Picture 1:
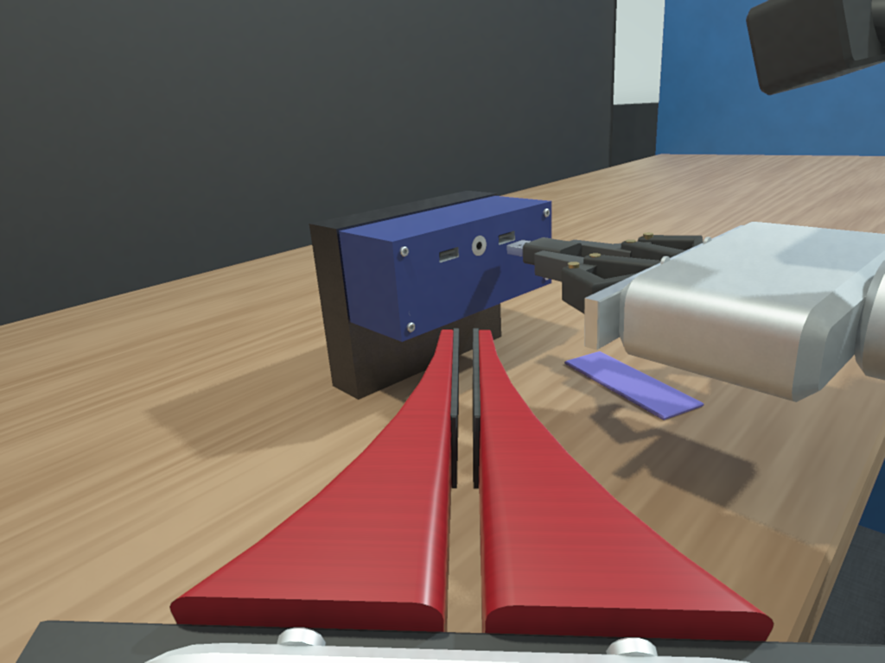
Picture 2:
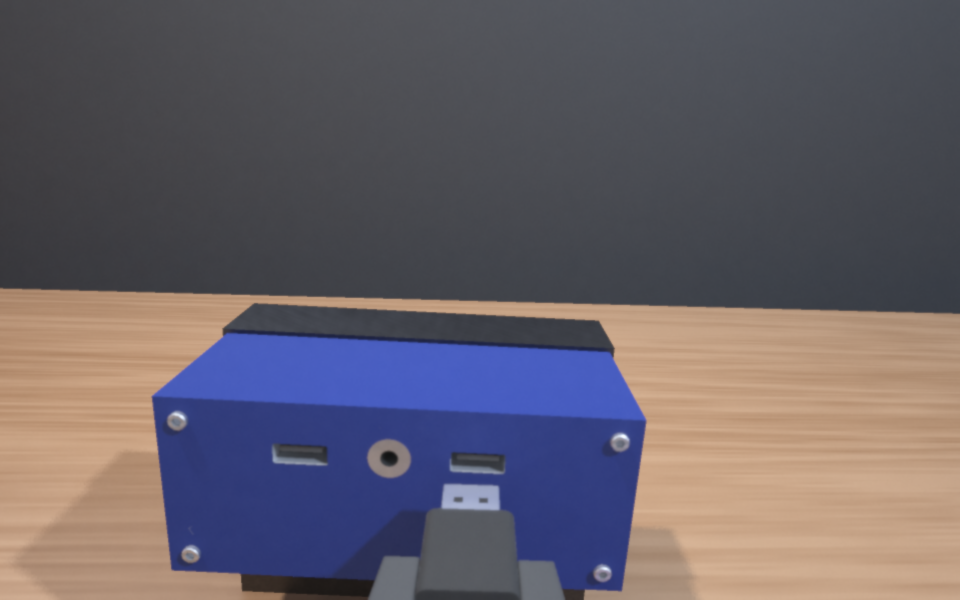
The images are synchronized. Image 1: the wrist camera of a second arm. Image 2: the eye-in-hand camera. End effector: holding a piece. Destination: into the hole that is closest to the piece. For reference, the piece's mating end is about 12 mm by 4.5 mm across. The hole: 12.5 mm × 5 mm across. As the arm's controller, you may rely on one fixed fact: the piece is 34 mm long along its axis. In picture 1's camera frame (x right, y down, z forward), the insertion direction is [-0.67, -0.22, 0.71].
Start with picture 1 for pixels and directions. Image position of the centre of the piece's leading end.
(514, 247)

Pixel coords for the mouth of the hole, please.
(506, 237)

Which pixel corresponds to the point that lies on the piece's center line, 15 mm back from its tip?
(538, 250)

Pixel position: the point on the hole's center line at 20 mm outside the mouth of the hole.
(537, 242)

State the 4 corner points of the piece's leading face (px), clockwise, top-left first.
(506, 245), (522, 240), (522, 248), (506, 254)

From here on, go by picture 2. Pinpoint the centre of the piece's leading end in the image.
(471, 493)

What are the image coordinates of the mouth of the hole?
(477, 462)

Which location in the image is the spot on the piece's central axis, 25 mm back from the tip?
(468, 575)

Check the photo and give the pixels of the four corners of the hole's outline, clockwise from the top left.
(451, 451), (505, 454), (504, 473), (450, 471)

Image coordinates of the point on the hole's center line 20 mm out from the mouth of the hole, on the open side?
(477, 518)

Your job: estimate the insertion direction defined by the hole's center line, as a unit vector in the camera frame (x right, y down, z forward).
[0.01, -0.29, 0.96]

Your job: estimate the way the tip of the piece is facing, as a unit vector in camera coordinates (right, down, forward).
[0.01, -0.29, 0.96]

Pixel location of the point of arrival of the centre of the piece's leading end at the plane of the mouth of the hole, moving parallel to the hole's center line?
(471, 477)

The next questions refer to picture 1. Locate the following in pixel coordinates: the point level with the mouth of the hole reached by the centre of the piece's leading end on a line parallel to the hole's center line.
(505, 245)

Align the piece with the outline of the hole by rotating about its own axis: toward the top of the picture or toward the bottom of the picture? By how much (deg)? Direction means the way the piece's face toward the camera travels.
Up, 1°

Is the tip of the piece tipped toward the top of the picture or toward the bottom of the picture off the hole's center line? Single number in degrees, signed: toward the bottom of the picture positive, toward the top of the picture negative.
0

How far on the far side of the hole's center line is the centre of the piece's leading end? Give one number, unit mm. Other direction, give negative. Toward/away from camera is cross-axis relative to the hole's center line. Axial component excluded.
0

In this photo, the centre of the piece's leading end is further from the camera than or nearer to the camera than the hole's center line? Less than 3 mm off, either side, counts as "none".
none
